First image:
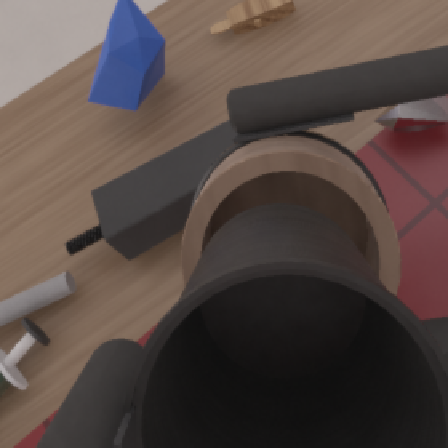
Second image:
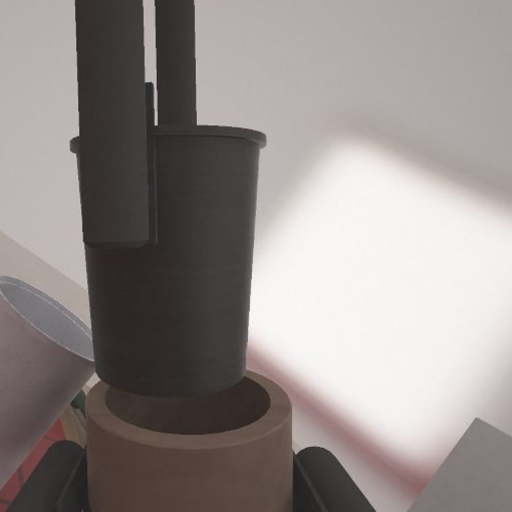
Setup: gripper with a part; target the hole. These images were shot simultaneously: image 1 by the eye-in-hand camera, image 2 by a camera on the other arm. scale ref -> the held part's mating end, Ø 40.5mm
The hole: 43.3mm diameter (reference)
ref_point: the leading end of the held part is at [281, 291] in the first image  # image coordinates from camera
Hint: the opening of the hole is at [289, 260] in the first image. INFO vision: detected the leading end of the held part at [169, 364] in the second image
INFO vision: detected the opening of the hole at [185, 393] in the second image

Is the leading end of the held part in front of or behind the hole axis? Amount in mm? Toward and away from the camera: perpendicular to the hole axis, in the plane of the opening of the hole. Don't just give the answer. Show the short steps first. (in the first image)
The first image: leading end at [281, 291], hole at [289, 260]
The second image: leading end at [169, 364], hole at [185, 393]
Let g be the gap along the axis, d the offset away from the first image's camera, and s the offset to the right in the first image
s ≈ -1.8 mm
In the first image it looks 6.7 mm out along the axis: 0.31 g + 0.95 d + 0.02 s = 6.7
In the second image it looks 7.5 mm out along the axis: 0.92 g + 0.08 d - 0.38 s = 7.5
Solving: g = 7.0 mm, d = 4.8 mm
Answer: Behind, 4.8 mm
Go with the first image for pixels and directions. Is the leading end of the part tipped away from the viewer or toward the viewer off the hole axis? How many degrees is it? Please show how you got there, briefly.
If it were straight, the part would be seen about 20° from end-on
It's seen about 19° from end-on
Its back end leans 20 - 19 = 1° toward the viewer, so its leading end points away from the viewer
Answer: Away, 1 degree
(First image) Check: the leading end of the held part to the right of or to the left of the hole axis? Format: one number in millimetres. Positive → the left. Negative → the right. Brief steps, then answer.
Leading end at [281, 291], hole at [289, 260]
Gap along the axis ≈ 7.0 mm
Pushed straight in, it lands at [281, 280]
Its miss has a component of 7.6 px to the left
Scale that way ≈ 4.14 px/mm
Offset = 7.6 / 4.14 = 1.8 mm
Answer: 1.8
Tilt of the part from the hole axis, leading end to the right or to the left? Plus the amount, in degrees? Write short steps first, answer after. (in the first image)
Leading end at [281, 291]
50 mm back along its center line: [290, 402]
If it were straight, that would be at [279, 408]
The difference has a component of 10.2 px to the right
At about 6.33 px/mm, that's 10.2 / 6.33 = 1.6 mm
Its back end leans asin(1.6 / 50) = 2° that way, so its leading end points to the left
Answer: Left, 2 degrees
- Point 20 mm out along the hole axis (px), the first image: [289, 291]
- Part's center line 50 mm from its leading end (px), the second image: [167, 179]
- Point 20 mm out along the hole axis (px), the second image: [184, 319]
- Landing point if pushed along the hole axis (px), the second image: [170, 389]
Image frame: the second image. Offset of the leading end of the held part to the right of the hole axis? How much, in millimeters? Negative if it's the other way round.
-4.2
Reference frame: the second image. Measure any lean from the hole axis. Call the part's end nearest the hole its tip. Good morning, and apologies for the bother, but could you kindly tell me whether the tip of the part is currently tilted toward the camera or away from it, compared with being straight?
Away
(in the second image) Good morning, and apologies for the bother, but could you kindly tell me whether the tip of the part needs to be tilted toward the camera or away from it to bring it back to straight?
Toward
